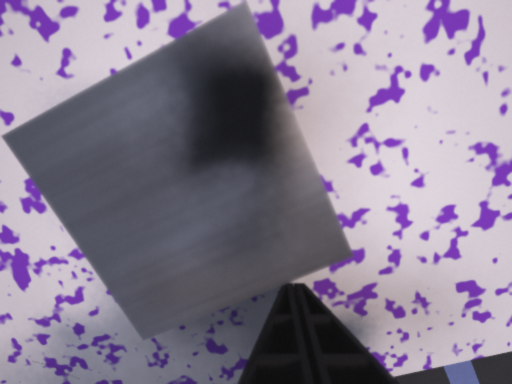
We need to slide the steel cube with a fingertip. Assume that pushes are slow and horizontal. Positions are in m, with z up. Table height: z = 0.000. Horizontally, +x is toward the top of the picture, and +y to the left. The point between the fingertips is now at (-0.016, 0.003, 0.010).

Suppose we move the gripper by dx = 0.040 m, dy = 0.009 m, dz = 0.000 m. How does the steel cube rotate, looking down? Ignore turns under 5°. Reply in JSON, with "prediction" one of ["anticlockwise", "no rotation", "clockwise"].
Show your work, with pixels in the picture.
The push goes from (293, 306) to (266, 190).
In the picture, it goes mostly up.
The center of mass is at (209, 173). Projected to the push's height, it's at (217, 165).
The push's line passes right of the center of mass.
Pushing up, right of the center of mass, turns it counterclockwise.
Answer: {"prediction": "anticlockwise"}
